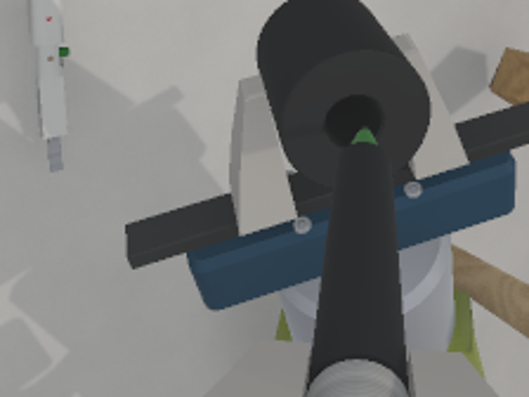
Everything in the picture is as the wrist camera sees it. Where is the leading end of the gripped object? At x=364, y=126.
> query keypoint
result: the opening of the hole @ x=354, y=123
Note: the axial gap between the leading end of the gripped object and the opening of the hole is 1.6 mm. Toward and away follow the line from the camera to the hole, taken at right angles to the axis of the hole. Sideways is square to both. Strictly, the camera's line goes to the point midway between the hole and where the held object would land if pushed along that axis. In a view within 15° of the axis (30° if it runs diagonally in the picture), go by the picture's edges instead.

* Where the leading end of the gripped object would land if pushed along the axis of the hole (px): x=363, y=123
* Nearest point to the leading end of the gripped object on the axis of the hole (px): x=356, y=127
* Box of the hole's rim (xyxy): [325, 96, 382, 149]

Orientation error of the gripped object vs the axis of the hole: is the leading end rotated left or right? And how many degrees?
9° right

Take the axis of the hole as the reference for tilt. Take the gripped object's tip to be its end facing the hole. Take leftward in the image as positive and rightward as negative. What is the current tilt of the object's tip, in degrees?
-9°

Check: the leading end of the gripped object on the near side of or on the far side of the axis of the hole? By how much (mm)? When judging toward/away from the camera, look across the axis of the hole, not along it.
1.1 mm to the far side

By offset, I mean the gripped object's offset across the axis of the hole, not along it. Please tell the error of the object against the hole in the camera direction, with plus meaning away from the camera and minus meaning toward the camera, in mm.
+1.1 mm

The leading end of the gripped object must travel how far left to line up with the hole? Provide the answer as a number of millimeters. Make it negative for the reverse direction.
1.8

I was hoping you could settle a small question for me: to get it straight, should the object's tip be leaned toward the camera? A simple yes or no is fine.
Yes
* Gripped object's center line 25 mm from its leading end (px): x=363, y=167
